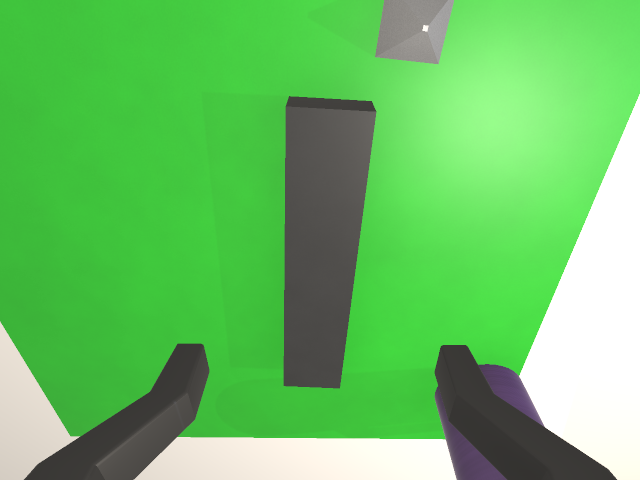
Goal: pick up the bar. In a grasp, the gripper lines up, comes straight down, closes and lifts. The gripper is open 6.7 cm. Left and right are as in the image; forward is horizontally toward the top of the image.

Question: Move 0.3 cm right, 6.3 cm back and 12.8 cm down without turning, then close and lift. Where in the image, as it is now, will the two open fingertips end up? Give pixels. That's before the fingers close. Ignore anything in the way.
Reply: (276, 268) and (378, 268)

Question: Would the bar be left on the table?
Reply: No

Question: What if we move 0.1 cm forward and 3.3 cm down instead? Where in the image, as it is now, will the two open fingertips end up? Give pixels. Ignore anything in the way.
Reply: (229, 283) and (415, 284)

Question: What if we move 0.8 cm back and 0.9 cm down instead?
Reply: (218, 353) and (426, 354)
